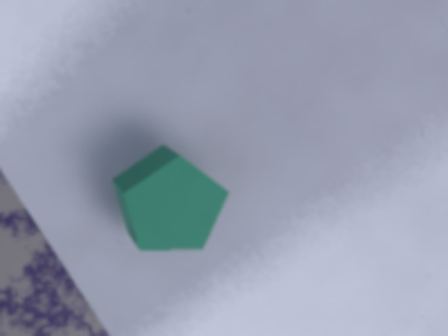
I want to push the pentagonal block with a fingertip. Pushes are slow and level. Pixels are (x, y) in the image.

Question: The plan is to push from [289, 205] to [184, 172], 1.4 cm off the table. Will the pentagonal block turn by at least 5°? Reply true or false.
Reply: true
